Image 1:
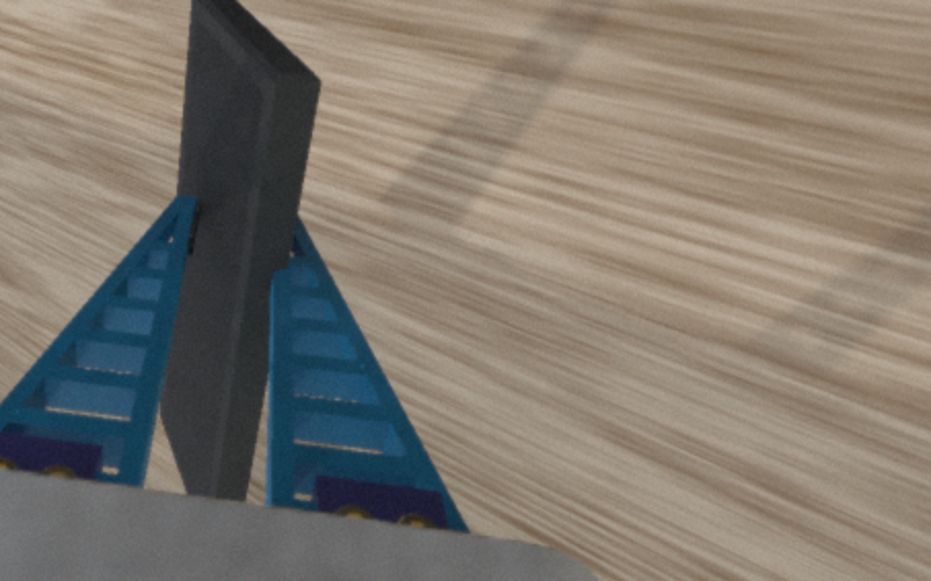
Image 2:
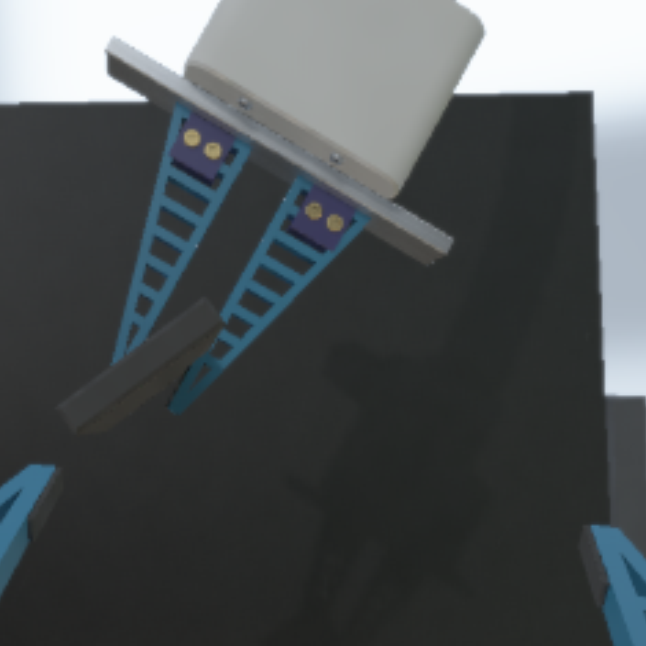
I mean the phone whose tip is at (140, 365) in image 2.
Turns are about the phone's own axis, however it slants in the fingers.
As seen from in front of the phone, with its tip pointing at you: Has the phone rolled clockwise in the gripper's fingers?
yes

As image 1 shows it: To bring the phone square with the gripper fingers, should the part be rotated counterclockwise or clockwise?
clockwise

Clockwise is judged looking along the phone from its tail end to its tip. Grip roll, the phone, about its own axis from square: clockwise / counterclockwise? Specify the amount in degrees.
counterclockwise, 23.9°

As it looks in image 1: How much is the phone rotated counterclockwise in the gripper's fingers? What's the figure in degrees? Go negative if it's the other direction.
23.9
